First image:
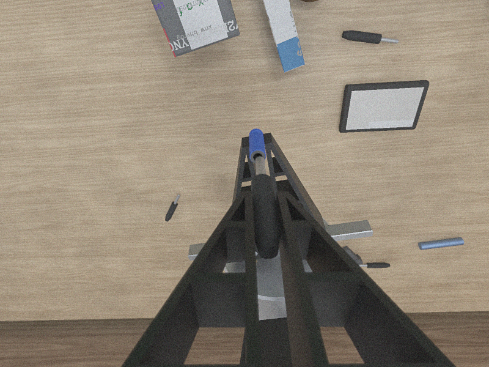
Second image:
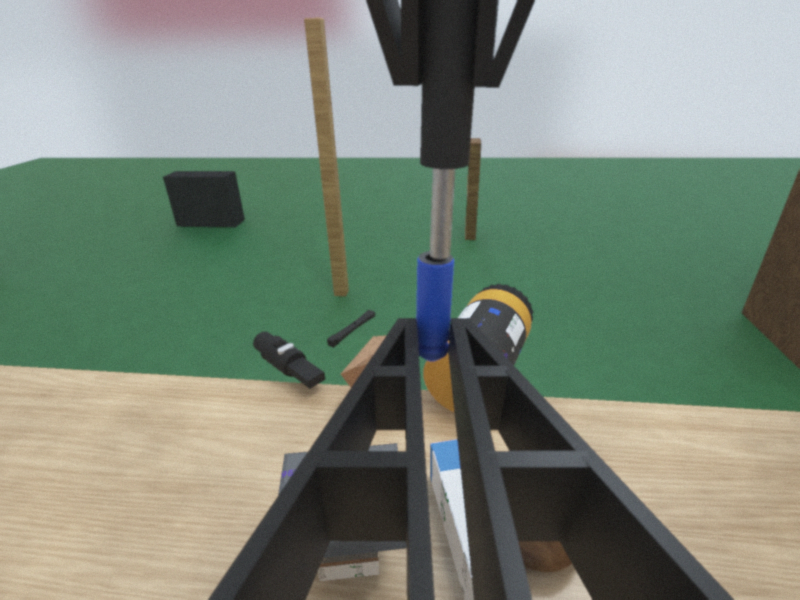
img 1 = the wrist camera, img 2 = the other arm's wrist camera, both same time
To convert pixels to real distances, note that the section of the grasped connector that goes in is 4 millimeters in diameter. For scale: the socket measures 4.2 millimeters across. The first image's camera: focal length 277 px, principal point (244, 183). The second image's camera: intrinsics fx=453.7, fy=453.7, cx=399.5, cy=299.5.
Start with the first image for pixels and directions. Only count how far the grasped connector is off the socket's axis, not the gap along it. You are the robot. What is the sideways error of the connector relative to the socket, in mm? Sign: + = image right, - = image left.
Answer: +0.8 mm
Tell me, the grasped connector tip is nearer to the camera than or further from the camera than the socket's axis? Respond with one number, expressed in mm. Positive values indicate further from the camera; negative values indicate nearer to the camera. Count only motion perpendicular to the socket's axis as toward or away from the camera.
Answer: 1.0
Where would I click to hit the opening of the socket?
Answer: (257, 157)
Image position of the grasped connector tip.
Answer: (259, 159)
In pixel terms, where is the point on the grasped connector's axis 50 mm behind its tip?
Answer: (267, 244)
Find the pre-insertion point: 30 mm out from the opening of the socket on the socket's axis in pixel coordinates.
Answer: (261, 199)
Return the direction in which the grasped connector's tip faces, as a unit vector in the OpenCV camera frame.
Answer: [0.00, -0.58, 0.82]
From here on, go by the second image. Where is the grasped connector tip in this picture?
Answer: (439, 257)
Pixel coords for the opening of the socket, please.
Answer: (435, 257)
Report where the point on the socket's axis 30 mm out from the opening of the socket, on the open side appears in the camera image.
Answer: (442, 91)
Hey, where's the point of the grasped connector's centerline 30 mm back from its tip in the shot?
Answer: (448, 88)
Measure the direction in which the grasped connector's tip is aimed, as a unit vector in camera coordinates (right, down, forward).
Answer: [0.00, 0.87, 0.50]
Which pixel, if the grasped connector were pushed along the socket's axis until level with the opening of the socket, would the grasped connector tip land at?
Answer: (439, 260)
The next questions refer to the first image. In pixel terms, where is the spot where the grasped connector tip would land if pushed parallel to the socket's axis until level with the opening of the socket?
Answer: (259, 158)
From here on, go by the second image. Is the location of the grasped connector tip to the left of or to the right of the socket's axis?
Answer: right
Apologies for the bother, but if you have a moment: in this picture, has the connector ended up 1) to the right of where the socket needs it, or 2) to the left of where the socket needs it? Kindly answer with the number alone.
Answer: 1
